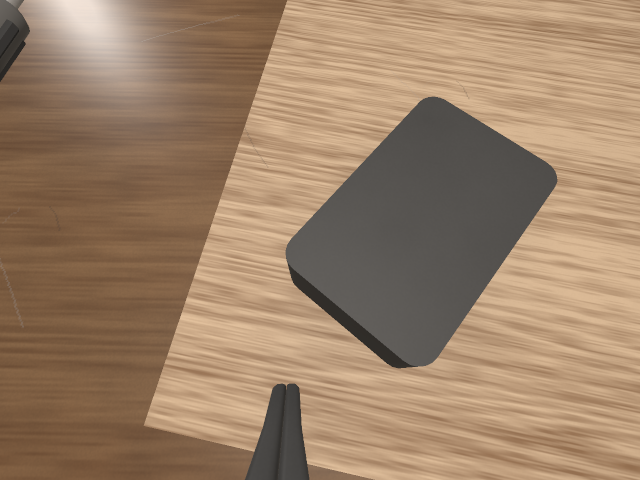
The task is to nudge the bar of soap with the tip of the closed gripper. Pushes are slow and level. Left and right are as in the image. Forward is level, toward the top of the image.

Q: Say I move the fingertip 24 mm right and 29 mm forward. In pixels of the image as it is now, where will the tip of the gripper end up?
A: (357, 300)

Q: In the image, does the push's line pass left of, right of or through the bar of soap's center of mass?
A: Through it

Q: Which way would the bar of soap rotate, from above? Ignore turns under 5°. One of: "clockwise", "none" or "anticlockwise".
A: none
